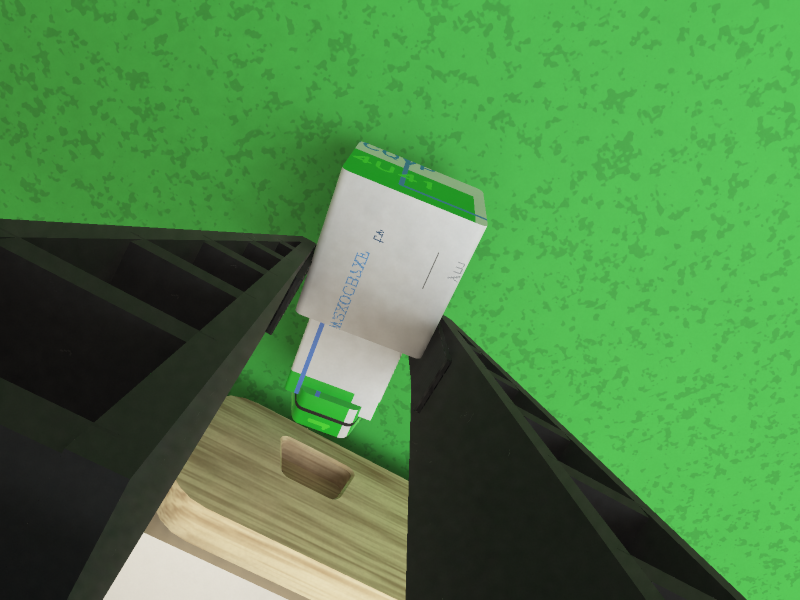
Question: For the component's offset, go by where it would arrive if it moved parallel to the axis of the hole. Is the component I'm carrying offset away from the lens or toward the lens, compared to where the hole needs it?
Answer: It's offset away from the lens.

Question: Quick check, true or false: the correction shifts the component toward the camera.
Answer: True

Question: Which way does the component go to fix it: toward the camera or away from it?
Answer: Toward the camera, 3.2 mm.

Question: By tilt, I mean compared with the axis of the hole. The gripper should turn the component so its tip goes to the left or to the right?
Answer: So the tip goes to the left.

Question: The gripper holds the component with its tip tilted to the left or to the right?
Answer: The tip is tilted to the right.

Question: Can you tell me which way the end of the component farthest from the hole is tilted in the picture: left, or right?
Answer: Left

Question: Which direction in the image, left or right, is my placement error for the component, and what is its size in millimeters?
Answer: Left, 5.7 mm

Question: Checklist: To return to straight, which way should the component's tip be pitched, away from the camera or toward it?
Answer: The tip should be pitched 6° toward the camera.
